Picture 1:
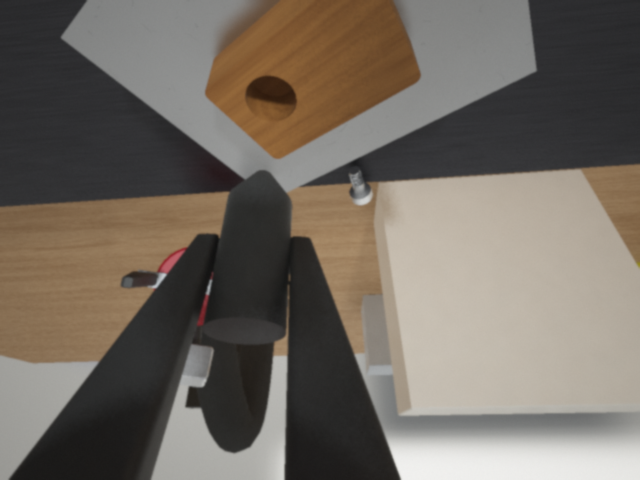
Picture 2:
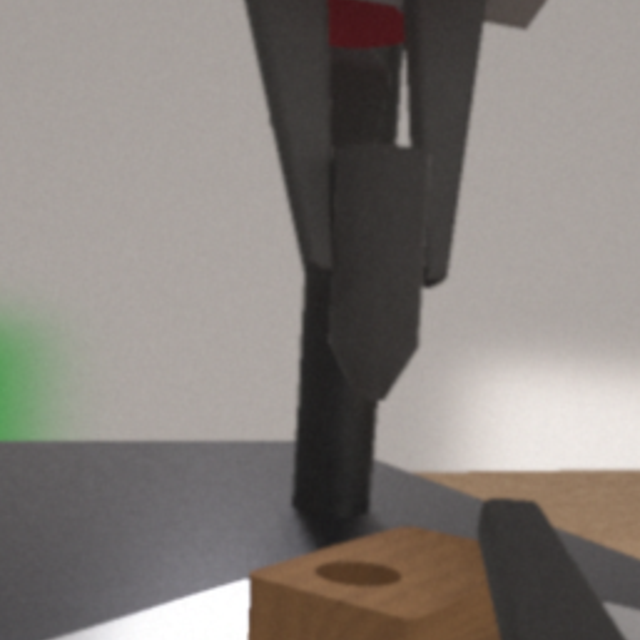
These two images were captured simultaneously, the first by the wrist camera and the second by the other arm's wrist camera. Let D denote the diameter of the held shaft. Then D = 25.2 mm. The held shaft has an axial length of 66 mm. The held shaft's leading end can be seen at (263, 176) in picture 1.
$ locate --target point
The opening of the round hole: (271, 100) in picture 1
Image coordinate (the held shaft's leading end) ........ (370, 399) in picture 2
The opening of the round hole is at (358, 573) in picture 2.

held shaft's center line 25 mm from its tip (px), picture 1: (257, 224)
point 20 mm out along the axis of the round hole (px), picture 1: (268, 126)
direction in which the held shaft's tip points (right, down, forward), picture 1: [0.00, -0.83, 0.56]
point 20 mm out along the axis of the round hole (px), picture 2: (363, 506)
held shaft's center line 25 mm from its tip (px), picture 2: (375, 309)
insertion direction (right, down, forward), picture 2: [-0.07, 0.98, 0.21]
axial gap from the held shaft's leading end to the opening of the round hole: 51 mm
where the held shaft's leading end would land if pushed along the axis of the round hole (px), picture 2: (357, 573)
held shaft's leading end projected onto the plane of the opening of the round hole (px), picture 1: (270, 100)

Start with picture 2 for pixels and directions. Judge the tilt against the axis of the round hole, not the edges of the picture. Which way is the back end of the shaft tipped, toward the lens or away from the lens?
Away from the lens

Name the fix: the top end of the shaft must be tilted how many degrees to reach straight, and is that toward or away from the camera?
2 degrees toward the camera

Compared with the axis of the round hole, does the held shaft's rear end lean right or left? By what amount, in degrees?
1 degree left

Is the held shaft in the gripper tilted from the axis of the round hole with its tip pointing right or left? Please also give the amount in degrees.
1 degree right
